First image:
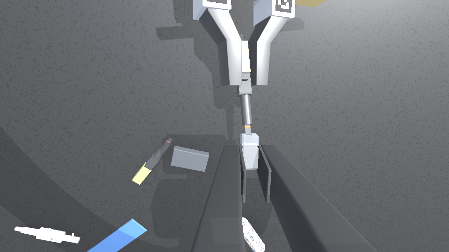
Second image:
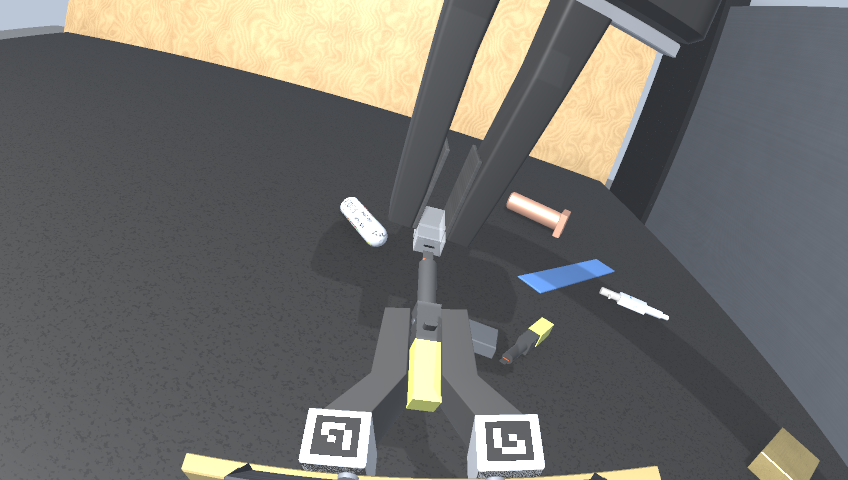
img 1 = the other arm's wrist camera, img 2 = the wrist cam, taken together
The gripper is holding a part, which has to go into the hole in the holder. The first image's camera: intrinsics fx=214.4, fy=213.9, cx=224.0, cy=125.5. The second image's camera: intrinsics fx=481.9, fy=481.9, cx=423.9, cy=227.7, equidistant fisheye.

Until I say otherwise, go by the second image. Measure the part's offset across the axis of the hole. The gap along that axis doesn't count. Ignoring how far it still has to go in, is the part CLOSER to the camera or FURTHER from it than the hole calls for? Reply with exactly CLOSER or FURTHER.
FURTHER
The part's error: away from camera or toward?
Away from the camera.
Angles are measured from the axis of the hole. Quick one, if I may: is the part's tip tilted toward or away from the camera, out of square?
Toward
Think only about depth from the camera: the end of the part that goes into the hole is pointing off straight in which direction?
Toward the camera
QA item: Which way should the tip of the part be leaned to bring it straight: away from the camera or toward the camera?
The tip should be leaned 13° away from the camera.
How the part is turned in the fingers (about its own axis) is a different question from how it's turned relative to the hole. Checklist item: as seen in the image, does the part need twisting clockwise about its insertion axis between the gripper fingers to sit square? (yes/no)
No
